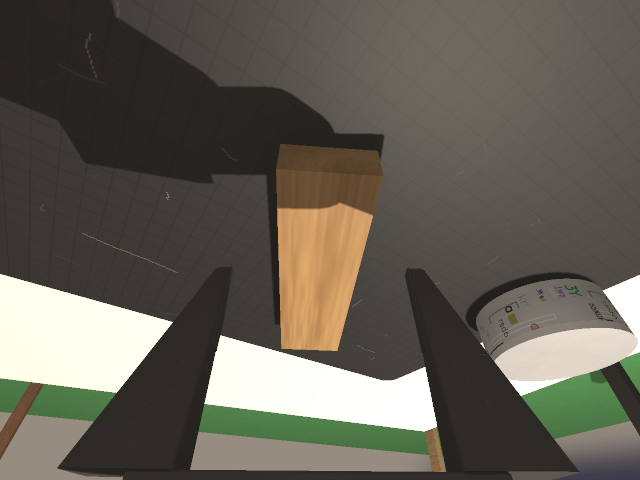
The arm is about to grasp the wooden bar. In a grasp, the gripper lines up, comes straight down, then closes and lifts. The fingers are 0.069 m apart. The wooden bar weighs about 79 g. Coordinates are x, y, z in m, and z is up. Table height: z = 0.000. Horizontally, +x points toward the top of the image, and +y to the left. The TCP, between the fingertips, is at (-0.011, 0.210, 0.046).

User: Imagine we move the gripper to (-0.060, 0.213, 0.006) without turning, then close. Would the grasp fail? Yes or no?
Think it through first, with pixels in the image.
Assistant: Open fingertips: (257, 267) and (372, 268)
Their height above the table: 0.006 m
Way in: clear.
The fingers overlap it by 0.012 m from their tips.
Width at the pads: 0.042 m
Once gripped, the pads press on it head-on.
Weight: about 79 g
Center of mass: (316, 276), 0.004 m horizontally from the middle of where it's gripped
The pads can hold that.
Answer: No
